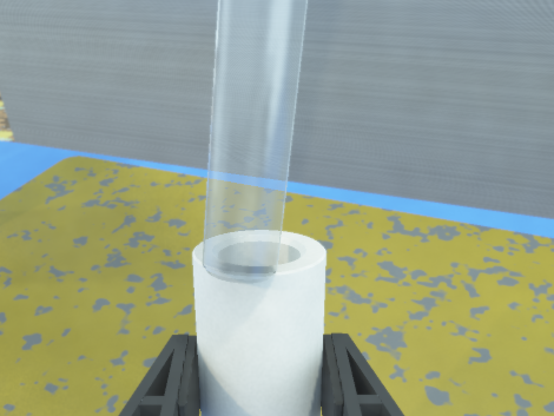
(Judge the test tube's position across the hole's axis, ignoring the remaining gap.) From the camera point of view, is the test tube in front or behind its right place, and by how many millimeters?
In front, 13.1 mm
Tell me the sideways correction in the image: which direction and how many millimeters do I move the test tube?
Right, 3.8 mm
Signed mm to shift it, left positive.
-3.8 mm
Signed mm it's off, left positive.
3.8 mm
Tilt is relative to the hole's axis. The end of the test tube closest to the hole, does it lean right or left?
It leans left.
